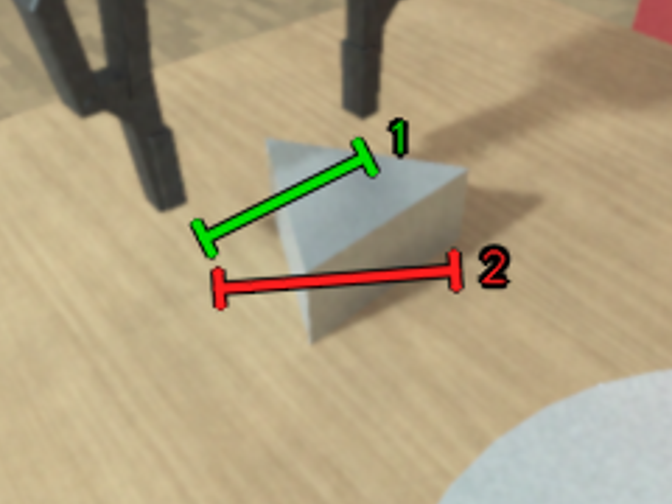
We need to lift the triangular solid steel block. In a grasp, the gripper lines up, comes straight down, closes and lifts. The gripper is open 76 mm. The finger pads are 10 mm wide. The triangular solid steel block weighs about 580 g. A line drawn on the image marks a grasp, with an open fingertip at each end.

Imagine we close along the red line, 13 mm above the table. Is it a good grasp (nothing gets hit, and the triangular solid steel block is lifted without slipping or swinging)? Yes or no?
No
